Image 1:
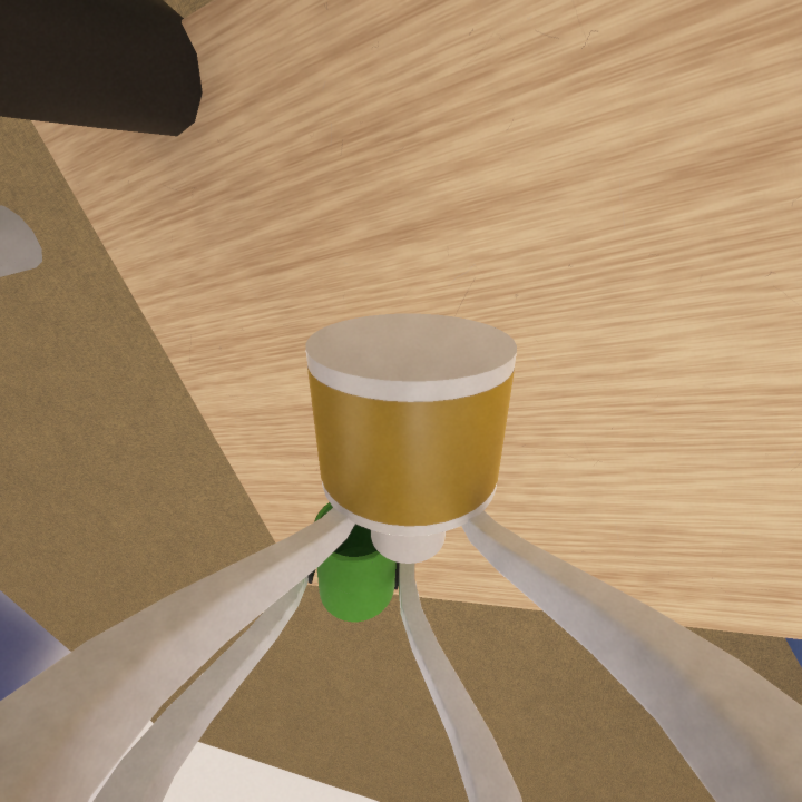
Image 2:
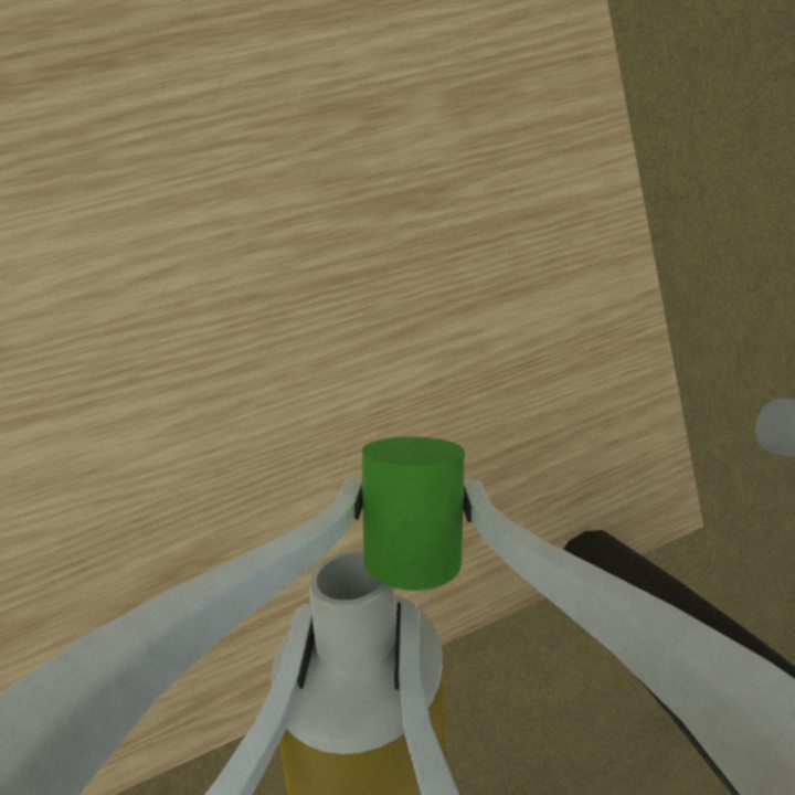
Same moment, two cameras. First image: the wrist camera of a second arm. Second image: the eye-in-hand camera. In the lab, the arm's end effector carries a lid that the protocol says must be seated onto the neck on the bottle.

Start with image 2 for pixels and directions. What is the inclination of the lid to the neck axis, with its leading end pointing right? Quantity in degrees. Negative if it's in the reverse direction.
-3
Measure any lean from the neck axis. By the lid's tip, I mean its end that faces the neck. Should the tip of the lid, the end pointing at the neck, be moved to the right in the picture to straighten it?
Yes
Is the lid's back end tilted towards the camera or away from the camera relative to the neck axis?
away
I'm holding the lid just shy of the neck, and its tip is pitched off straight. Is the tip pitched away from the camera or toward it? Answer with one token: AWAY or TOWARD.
TOWARD
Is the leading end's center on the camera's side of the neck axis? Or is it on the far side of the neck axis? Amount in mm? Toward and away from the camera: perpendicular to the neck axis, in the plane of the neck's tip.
2 mm to the far side
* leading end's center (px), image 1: (356,523)
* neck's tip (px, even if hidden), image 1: (408,533)
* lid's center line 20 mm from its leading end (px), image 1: (357,563)
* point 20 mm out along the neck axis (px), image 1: (407,577)
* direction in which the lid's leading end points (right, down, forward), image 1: [0.05, -0.85, -0.52]
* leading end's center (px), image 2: (412,559)
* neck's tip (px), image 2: (351,574)
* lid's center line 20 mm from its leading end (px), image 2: (412,491)
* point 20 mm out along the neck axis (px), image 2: (345,507)
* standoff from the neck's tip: 1 mm
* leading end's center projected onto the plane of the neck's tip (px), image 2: (412,563)
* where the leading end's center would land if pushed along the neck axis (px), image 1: (356,521)
